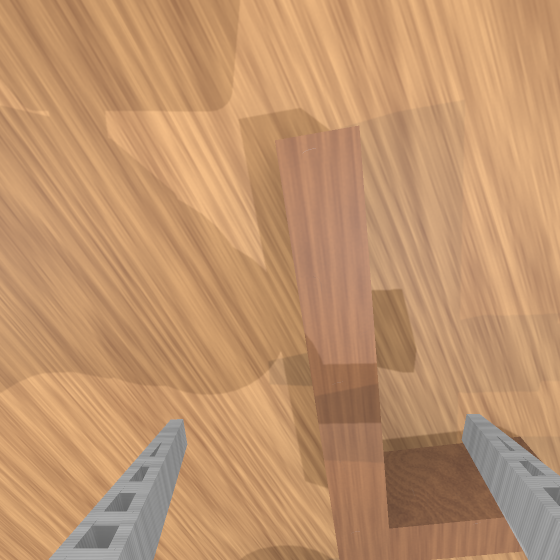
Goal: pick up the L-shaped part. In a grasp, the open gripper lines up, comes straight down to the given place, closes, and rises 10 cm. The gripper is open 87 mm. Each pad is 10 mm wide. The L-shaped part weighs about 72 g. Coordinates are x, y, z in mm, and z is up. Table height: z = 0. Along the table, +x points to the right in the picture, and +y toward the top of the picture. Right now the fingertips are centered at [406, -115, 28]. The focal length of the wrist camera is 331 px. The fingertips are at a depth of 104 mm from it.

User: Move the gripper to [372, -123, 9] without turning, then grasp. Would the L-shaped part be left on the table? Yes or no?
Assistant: Yes

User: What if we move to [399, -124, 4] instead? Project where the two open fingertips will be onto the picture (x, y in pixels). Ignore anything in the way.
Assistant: [188, 403] and [411, 399]

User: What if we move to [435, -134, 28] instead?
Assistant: [278, 477] and [543, 473]
